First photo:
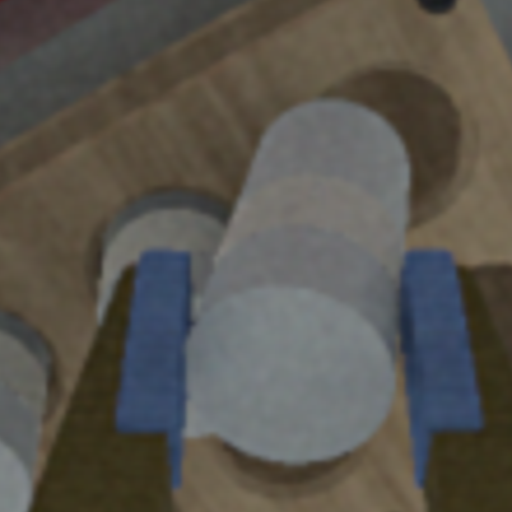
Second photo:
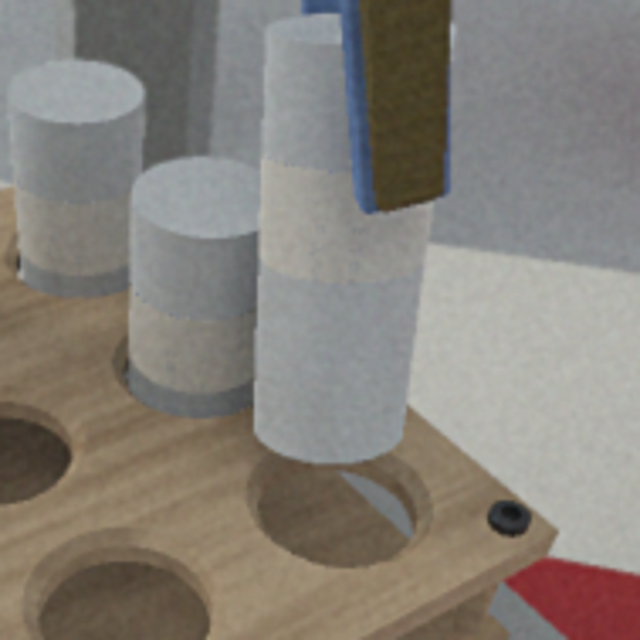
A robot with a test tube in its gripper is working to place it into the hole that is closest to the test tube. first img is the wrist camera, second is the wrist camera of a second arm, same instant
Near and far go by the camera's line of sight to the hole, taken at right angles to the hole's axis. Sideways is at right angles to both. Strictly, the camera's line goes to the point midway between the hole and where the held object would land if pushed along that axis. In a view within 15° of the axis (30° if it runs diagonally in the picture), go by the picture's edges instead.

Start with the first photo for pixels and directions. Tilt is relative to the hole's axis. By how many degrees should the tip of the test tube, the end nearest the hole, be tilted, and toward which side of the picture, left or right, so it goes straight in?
13° to the left
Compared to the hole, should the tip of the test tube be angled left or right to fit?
Left.
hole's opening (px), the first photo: (390, 149)
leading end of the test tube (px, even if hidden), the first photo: (332, 169)
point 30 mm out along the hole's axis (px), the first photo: (434, 230)
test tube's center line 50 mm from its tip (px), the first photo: (293, 351)
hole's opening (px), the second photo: (339, 499)
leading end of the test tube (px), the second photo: (327, 432)
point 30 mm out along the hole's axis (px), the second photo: (376, 334)
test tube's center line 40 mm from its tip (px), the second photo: (349, 159)
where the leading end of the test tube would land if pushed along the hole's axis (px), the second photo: (322, 456)
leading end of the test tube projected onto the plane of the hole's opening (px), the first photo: (328, 157)
